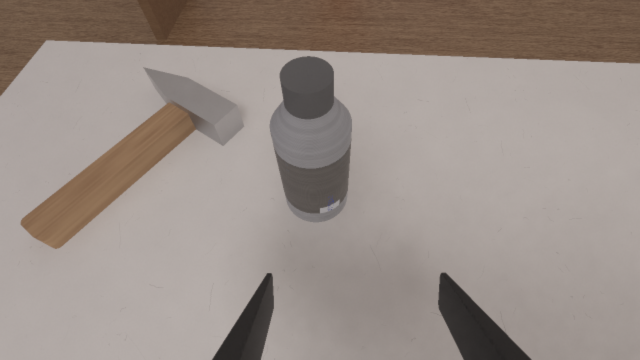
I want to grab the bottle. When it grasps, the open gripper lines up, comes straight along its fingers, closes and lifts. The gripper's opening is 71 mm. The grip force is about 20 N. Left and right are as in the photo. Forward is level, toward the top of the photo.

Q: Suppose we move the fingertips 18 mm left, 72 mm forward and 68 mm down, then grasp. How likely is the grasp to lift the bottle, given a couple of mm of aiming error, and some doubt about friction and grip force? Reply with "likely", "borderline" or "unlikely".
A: unlikely

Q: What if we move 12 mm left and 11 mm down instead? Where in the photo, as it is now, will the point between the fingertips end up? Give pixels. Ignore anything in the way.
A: [327, 296]

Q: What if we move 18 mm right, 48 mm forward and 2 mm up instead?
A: [385, 190]

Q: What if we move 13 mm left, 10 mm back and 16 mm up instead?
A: [323, 304]
